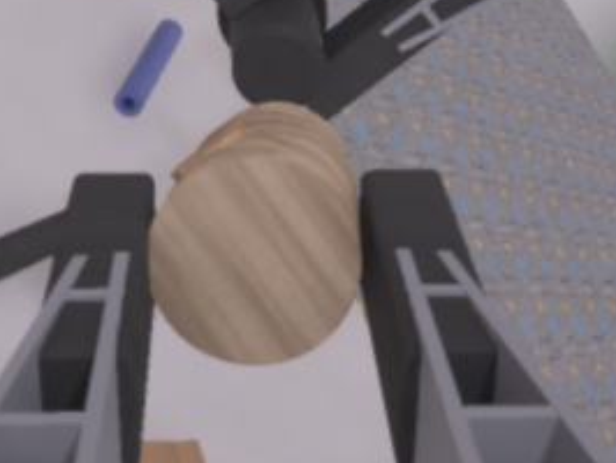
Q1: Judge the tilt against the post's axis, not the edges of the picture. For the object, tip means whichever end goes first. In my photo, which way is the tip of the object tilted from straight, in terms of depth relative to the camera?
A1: Away from the camera

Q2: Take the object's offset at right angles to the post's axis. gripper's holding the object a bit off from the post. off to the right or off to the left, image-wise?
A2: to the left

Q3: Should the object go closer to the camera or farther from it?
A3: Closer

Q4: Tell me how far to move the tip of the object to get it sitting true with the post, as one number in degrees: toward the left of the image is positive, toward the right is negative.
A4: 4°

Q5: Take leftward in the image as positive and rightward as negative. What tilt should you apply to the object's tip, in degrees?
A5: 4°
